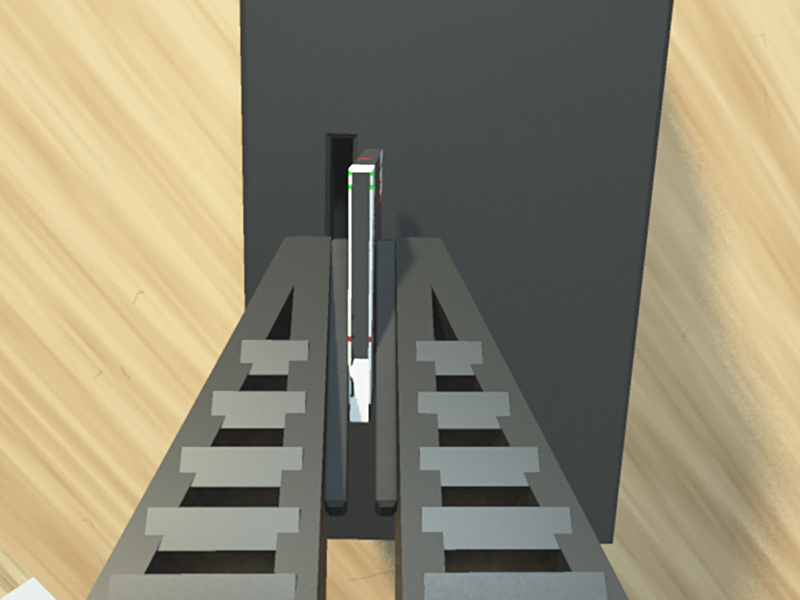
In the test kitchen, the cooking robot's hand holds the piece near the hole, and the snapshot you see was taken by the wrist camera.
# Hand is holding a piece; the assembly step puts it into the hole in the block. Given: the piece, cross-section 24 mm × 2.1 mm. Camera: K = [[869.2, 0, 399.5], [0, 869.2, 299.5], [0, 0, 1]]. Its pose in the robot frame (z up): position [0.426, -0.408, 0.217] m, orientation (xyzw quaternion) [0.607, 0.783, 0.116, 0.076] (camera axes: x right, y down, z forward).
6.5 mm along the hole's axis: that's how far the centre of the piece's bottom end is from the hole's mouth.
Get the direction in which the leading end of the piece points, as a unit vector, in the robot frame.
[0.04, 0.04, -1.00]

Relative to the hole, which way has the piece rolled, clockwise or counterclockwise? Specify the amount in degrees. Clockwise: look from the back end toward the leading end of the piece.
Counterclockwise, 1 deg

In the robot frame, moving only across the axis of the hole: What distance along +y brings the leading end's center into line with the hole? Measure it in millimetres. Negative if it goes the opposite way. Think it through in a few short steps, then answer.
Move right ≈ -4.4 mm, along [-0.25, 0.97, 0.00]
Move toward the bottom of the picture ≈ -0.3 mm, along [0.97, 0.25, 0.00]
y: -4.4 × 0.97 + -0.3 × 0.25 = -4.3 mm
=> -4.3

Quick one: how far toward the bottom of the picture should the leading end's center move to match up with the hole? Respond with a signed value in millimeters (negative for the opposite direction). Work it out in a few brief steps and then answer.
Leading end at (373,244), hole at (340,231)
Gap along the axis ≈ 6.5 mm
Pushed straight in, it lands at (373,233)
Its miss has a component of 2.2 px toward the bottom of the picture
Scale that way ≈ 7.28 px/mm
Offset = 2.2 / 7.28 = 0.3 mm
=> -0.3

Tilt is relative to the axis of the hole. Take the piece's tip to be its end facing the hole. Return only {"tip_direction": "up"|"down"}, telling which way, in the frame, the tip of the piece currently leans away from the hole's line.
{"tip_direction": "down"}

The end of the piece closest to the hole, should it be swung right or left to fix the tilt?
It should be swung left.

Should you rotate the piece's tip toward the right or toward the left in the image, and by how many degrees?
Toward the left, 2°

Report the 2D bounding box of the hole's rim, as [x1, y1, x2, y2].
[328, 138, 353, 320]

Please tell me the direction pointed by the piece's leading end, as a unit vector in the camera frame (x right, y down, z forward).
[0.01, -0.23, 0.97]

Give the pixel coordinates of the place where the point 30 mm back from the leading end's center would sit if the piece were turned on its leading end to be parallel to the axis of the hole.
(370,311)
